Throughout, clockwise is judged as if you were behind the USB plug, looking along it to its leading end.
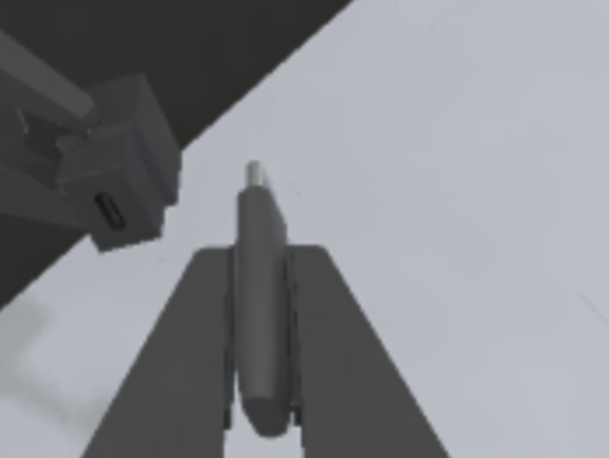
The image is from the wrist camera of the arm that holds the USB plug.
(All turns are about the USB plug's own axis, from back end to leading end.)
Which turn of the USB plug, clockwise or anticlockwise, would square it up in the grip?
clockwise
